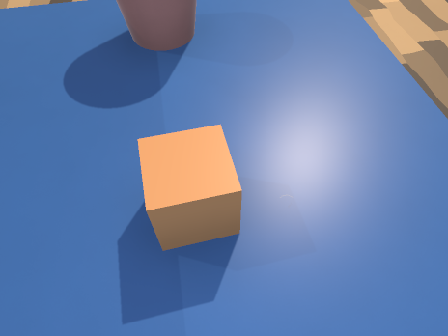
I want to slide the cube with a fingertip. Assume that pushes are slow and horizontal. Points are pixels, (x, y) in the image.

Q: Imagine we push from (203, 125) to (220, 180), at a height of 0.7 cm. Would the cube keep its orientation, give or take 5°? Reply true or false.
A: false
